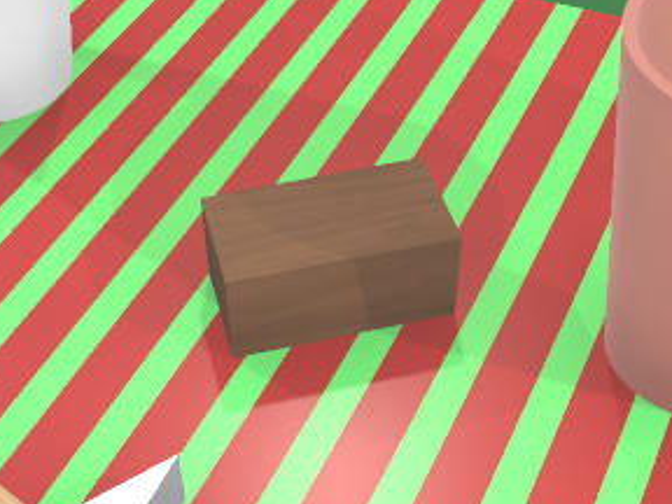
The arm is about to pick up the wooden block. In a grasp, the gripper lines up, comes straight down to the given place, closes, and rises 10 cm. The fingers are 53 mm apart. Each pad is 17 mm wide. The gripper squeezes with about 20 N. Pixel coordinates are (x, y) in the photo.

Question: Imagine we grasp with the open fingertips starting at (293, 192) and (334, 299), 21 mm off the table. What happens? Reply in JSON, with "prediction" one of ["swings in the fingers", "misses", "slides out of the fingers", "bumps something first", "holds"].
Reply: {"prediction": "holds"}
